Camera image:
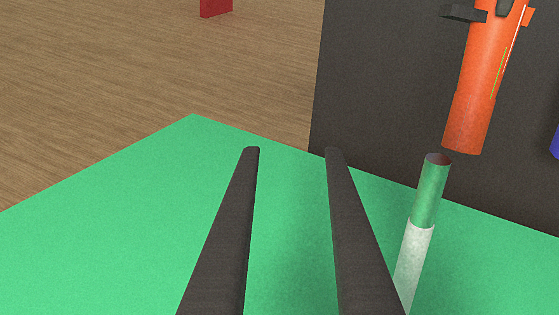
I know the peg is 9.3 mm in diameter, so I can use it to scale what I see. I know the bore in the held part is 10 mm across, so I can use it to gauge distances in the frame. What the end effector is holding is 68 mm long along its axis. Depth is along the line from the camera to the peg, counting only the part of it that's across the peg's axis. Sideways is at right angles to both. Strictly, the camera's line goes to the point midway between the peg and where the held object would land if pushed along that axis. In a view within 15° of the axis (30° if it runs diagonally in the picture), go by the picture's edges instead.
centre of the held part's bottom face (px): (460, 149)
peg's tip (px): (438, 159)
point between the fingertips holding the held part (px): (499, 20)
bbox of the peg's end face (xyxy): [425, 152, 451, 165]
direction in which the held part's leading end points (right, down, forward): [-0.19, 0.96, 0.23]
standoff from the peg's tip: 3.0 mm
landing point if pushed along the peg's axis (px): (458, 156)
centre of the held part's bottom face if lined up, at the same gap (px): (440, 151)
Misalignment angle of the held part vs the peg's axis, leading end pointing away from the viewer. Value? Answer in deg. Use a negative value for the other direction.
-18
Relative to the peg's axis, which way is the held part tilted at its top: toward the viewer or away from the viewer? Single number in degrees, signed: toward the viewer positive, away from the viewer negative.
-18
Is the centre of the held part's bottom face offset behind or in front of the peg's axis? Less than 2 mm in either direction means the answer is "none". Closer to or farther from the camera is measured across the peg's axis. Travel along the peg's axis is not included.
behind
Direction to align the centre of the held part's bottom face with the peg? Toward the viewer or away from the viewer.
toward
